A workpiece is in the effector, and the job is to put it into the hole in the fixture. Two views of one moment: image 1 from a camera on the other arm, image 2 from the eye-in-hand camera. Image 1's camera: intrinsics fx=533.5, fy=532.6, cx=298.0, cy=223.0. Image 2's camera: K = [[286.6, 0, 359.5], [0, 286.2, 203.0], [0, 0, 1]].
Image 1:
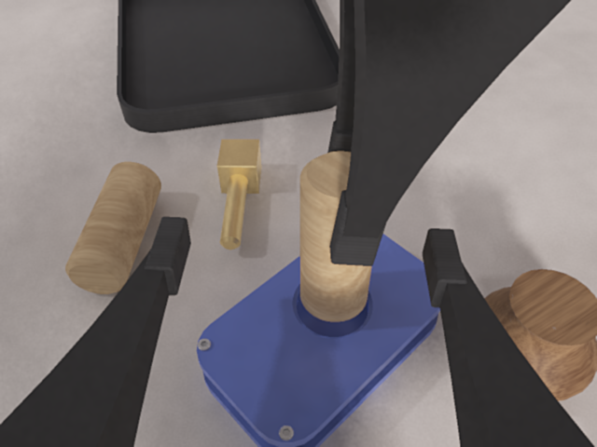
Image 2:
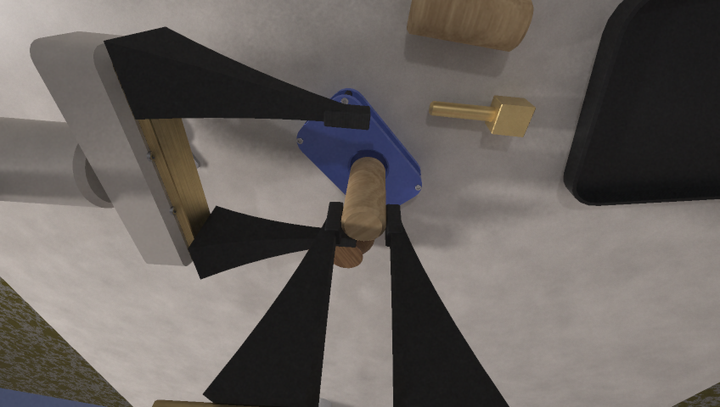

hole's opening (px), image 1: x=332, y=302
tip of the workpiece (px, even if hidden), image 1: x=333, y=296
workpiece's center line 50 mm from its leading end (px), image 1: x=340, y=196
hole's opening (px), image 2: x=368, y=168
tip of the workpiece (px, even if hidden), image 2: x=368, y=171
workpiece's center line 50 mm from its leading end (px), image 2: x=364, y=216
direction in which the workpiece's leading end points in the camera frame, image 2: [0.07, -0.59, 0.81]
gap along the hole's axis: 3.9 mm
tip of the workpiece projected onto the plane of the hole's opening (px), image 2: x=368, y=168
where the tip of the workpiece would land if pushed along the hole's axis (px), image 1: x=332, y=302
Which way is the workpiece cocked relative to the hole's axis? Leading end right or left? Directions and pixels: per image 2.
left
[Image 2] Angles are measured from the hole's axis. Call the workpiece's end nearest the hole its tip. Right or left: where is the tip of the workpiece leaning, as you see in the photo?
left
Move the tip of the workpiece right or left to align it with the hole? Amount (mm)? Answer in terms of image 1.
left, 0.1 mm
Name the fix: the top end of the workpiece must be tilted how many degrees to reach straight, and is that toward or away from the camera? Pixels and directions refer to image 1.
3 degrees toward the camera
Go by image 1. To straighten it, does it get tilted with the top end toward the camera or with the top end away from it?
Top toward
